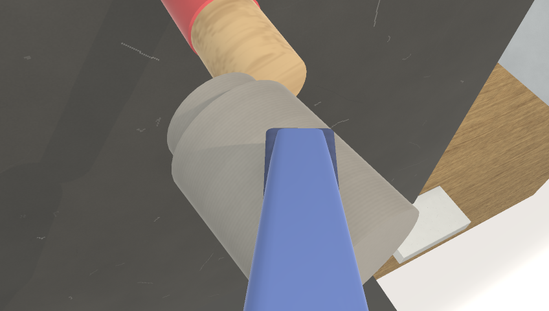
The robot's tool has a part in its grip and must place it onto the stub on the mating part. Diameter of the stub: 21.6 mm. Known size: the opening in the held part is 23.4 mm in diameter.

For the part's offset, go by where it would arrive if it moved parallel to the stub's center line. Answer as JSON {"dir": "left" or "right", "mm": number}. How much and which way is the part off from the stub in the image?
{"dir": "left", "mm": 15.3}
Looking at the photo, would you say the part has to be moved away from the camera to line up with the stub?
Yes
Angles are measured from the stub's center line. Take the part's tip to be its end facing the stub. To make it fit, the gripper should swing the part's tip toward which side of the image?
Right
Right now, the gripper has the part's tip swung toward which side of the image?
Left
